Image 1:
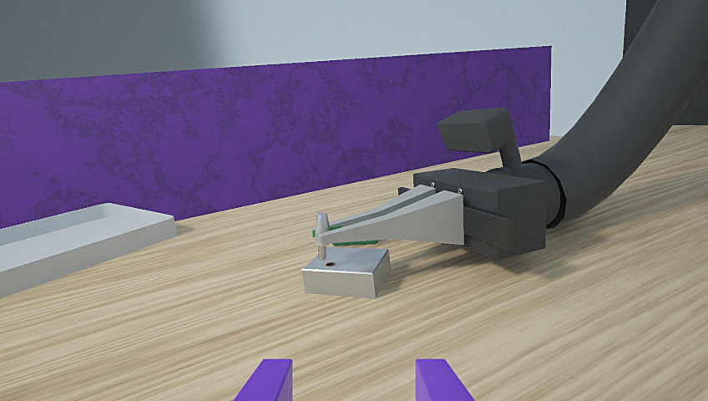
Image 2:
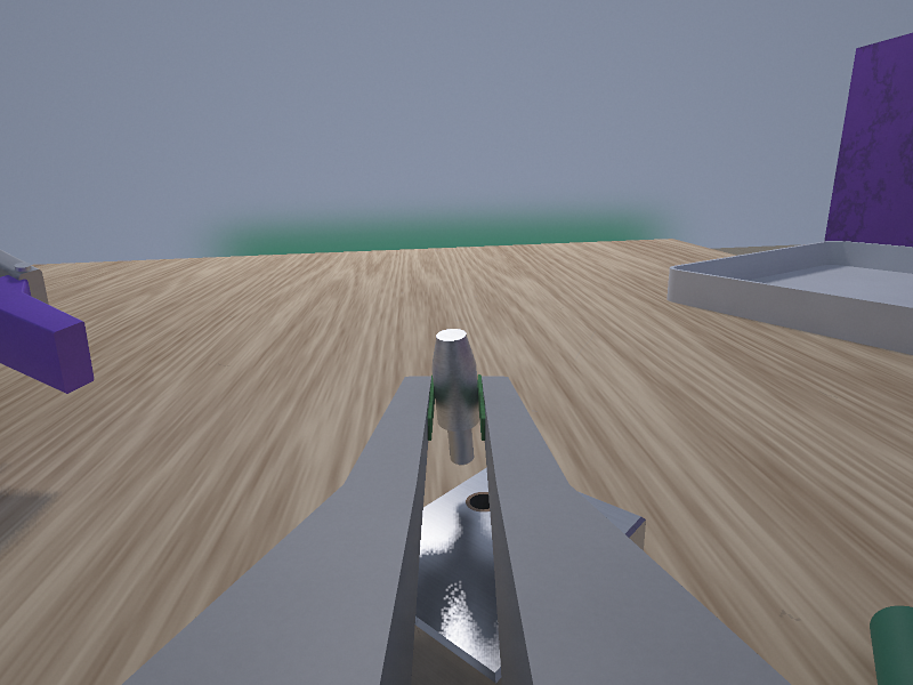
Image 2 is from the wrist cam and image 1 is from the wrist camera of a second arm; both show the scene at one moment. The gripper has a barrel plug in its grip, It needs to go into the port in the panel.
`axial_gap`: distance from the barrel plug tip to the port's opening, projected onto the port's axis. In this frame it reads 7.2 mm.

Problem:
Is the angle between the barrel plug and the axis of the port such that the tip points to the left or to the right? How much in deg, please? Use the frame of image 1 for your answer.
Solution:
Left, 7 degrees
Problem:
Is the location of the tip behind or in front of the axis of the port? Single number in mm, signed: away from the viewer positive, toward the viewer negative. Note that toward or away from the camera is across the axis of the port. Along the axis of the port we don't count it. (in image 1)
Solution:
-5.7
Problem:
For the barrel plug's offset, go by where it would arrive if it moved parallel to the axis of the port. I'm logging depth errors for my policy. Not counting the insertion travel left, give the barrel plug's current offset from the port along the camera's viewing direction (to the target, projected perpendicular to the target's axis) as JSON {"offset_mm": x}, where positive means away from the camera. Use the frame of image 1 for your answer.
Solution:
{"offset_mm": -5.7}
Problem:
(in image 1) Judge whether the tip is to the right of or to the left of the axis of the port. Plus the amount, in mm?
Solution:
Left, 4.8 mm
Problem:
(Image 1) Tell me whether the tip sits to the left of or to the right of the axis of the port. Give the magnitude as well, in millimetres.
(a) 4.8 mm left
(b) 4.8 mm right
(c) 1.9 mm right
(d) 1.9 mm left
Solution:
a
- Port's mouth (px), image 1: (330, 264)
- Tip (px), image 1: (322, 259)
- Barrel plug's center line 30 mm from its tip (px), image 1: (322, 216)
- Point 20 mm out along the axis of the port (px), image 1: (326, 237)
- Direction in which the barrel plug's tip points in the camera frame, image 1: [-0.02, 0.97, 0.25]
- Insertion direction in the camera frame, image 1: [0.11, 0.96, 0.25]
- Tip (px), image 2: (462, 460)
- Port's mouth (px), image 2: (483, 501)
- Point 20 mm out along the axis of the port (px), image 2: (481, 420)
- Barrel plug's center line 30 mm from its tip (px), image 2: (451, 341)
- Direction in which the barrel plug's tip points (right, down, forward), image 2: [0.08, 0.91, 0.41]
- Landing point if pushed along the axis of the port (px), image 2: (463, 487)
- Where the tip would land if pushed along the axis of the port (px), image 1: (323, 268)
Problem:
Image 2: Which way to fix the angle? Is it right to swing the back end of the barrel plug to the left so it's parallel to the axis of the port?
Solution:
No
